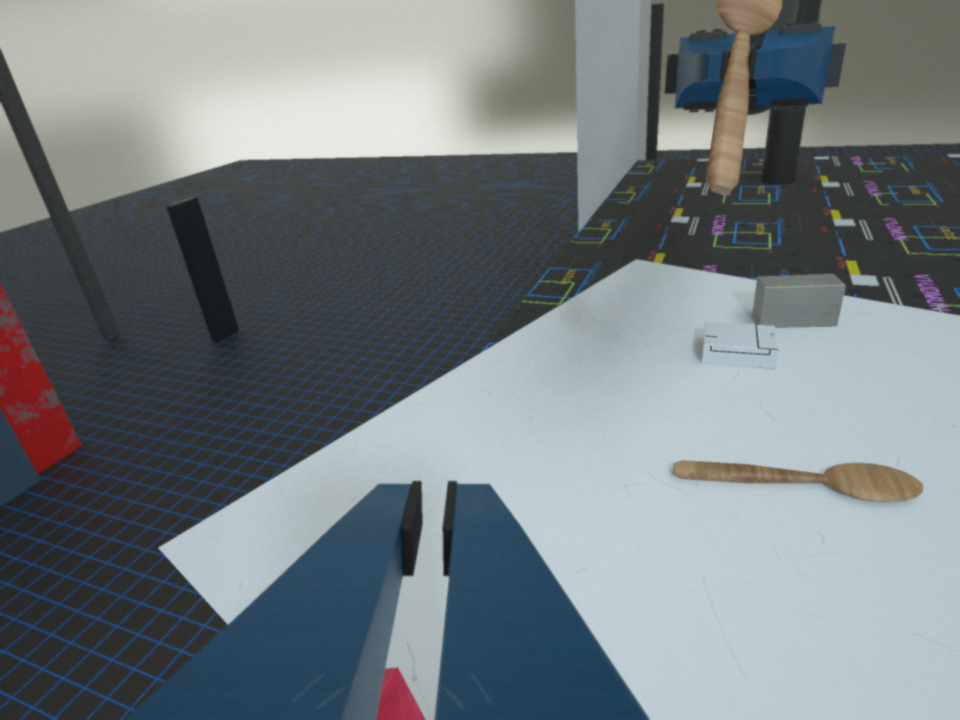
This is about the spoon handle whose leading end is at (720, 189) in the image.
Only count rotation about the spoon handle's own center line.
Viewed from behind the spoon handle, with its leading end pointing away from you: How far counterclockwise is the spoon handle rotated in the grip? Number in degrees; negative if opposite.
26
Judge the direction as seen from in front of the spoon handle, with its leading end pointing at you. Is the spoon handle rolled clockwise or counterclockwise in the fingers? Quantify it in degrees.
clockwise, 26°
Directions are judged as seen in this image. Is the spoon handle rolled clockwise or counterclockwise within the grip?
clockwise
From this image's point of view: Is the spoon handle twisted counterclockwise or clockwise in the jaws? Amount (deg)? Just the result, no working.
clockwise, 26°
